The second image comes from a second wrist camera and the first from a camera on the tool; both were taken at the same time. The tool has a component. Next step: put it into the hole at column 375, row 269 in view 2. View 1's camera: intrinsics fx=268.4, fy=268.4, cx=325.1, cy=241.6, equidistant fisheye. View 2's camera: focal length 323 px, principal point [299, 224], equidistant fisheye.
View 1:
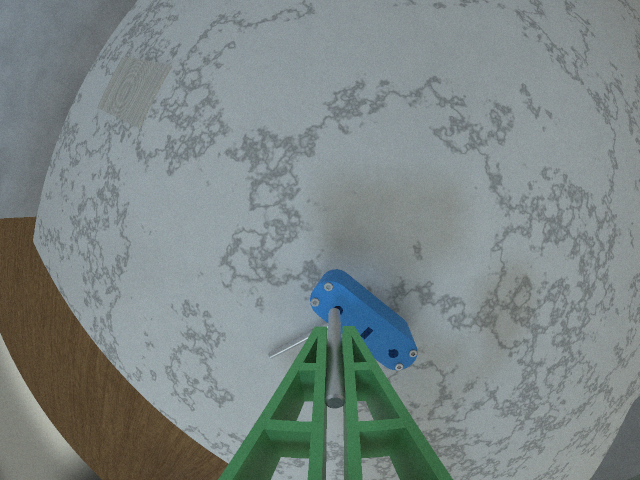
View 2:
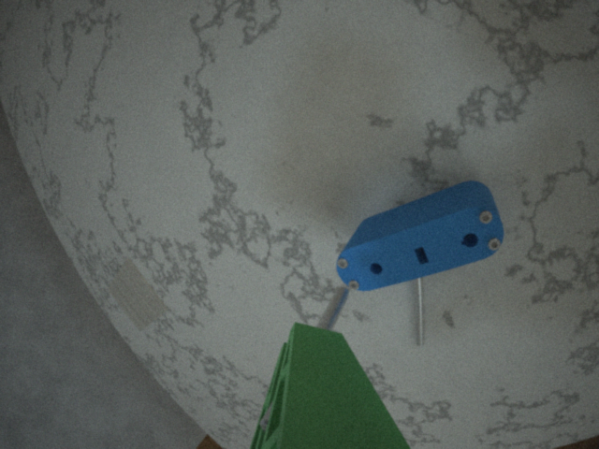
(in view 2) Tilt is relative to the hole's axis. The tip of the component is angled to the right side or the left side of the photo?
It is angled to the left side.
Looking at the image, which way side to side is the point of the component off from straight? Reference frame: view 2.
Left
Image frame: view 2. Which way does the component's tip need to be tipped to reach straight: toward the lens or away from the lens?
Toward the lens, by 6°.
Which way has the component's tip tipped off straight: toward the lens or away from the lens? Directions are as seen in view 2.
Away from the lens, by 6°.
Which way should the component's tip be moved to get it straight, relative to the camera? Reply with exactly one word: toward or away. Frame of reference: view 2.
toward
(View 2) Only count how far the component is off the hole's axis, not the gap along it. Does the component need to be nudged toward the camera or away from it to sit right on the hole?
Away from it
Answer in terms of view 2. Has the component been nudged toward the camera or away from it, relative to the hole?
Toward it
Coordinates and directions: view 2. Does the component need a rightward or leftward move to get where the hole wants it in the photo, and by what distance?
Rightward, 7.8 mm
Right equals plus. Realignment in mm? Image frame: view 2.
7.8 mm
